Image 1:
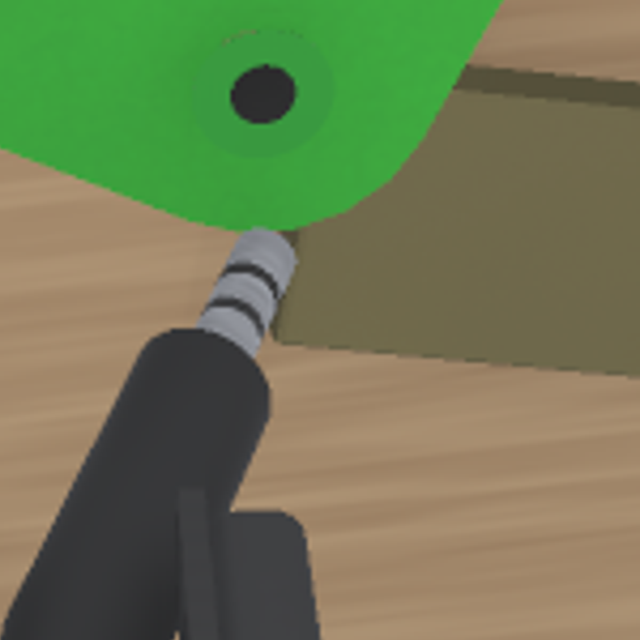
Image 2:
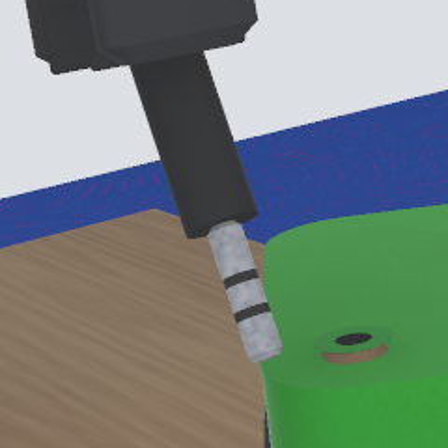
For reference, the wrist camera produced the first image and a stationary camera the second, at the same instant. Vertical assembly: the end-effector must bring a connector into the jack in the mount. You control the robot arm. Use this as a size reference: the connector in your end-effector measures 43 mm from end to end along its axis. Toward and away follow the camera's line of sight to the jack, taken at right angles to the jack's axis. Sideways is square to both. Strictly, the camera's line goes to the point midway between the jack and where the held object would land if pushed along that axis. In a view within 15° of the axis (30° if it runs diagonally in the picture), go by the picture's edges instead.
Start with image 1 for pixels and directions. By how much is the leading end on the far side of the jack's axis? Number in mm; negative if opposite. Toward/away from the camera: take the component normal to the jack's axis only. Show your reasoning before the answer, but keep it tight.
Image 1: leading end at (267, 250), jack at (263, 94)
Image 2: leading end at (267, 358), jack at (353, 339)
Let g be the gap along the axis, d the offset away from image 1's camera, and s the offset to the right in image 1
s ≈ -3.2 mm
In image 1 it looks 8.0 mm out along the axis: 0.52 g + 0.85 d + 0.01 s = 8.0
In image 2 it looks -0.8 mm out along the axis: 0.95 g - 0.23 d - 0.21 s = -0.8
Solving: g = 0.6 mm, d = 9.1 mm
=> 9.1

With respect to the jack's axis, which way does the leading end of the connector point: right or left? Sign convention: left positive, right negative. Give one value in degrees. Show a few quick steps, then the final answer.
Leading end at (267, 250)
30 mm back along its center line: (115, 575)
If it were straight, that would be at (404, 590)
The difference has a component of 262.5 px left
At about 20.69 px/mm, that's 262.5 / 20.69 = 12.7 mm
Its tail end leans asin(12.7 / 30) = 25° that way, so its leading end points right
=> -25

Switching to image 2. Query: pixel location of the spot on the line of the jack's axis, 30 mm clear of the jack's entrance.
(319, 46)

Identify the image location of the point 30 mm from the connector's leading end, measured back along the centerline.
(172, 76)

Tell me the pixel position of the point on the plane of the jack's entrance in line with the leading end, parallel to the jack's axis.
(268, 365)

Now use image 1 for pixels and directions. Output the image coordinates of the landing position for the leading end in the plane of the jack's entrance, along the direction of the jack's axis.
(265, 244)
